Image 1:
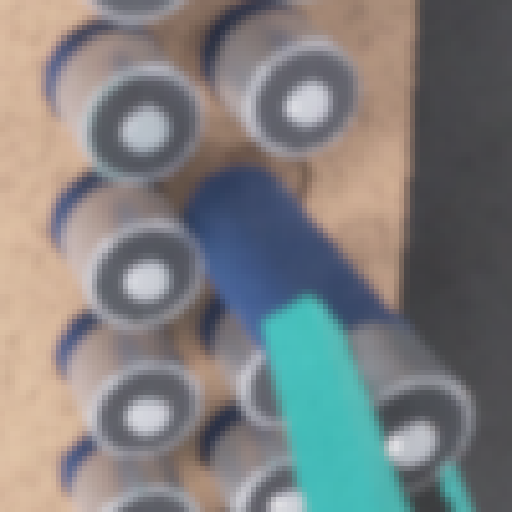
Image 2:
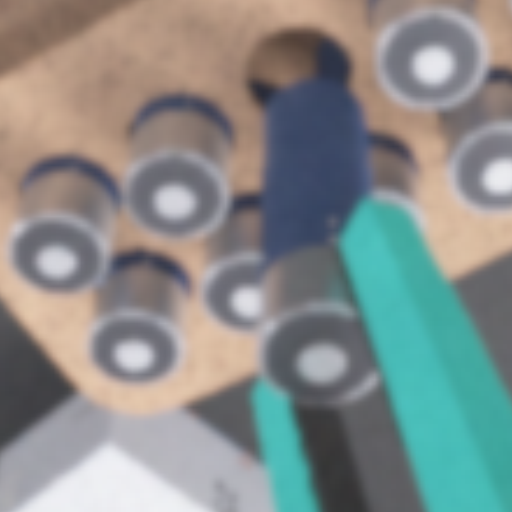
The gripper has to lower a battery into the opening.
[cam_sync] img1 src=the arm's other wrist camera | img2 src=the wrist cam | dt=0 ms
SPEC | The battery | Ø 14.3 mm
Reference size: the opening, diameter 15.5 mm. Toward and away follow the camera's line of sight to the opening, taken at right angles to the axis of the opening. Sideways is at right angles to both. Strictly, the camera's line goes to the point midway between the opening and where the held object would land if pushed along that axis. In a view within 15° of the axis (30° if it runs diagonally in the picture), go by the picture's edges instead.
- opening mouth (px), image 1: [255, 193]
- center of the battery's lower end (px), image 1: [234, 214]
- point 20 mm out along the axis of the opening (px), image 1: [317, 267]
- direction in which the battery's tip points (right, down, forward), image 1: [-0.20, -0.34, 0.92]
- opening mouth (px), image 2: [299, 75]
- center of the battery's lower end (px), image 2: [314, 121]
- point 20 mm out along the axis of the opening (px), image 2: [301, 151]
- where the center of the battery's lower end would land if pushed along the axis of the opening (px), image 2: [313, 102]
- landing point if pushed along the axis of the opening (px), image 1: [219, 195]
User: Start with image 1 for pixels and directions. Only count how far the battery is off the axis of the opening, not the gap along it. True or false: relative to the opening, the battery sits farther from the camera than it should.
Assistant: False
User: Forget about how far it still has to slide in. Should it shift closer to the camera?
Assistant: No
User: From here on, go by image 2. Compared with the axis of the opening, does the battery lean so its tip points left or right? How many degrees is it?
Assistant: 0 degrees
